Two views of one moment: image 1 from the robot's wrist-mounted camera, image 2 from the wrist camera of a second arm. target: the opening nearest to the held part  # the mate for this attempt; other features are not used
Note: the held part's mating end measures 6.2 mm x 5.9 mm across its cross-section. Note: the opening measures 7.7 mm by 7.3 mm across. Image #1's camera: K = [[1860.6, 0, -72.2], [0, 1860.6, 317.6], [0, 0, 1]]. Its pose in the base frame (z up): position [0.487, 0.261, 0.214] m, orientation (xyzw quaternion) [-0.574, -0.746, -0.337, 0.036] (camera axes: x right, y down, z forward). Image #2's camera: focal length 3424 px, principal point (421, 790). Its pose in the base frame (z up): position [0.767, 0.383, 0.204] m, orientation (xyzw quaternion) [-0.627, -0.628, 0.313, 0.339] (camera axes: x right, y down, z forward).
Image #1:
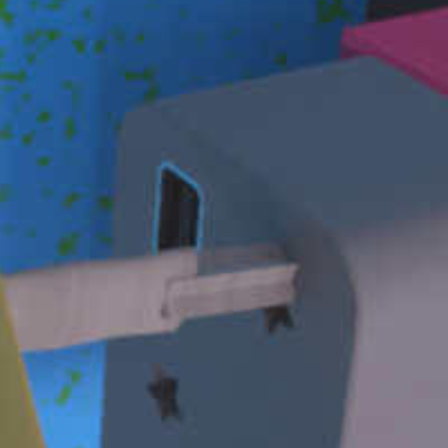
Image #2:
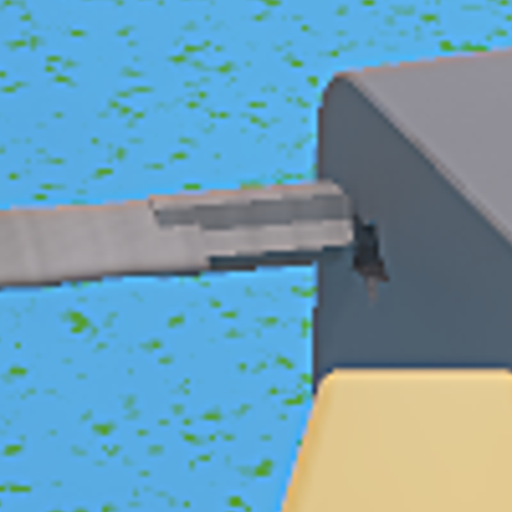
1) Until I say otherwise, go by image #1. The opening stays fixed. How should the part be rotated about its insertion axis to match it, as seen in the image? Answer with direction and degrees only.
counterclockwise 8 degrees
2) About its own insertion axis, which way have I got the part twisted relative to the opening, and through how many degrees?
Clockwise, through 8 degrees.
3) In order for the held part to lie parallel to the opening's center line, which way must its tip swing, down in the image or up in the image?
Up
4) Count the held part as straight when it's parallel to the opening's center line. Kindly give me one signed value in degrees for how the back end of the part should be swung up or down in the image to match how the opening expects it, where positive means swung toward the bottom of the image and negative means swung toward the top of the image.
+5°
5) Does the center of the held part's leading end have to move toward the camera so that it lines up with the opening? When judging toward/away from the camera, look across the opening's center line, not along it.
No
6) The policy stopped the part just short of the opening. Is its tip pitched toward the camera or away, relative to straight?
Its tip is pitched away from the camera.
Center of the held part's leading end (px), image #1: (281, 275)
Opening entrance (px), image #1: (273, 301)
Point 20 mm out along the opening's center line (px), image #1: (94, 349)
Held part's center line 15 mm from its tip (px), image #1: (149, 293)
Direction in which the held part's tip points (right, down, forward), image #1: [0.89, -0.12, 0.44]
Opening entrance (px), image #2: (368, 256)
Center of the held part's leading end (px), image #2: (344, 220)
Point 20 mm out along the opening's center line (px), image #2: (114, 297)
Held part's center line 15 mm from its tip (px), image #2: (149, 237)
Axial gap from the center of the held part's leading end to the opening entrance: 0 mm
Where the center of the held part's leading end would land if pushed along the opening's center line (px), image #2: (350, 219)
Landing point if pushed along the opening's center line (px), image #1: (285, 274)
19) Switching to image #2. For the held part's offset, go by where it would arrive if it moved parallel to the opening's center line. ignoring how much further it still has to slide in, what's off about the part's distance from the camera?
it's too far
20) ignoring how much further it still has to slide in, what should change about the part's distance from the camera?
make it closer
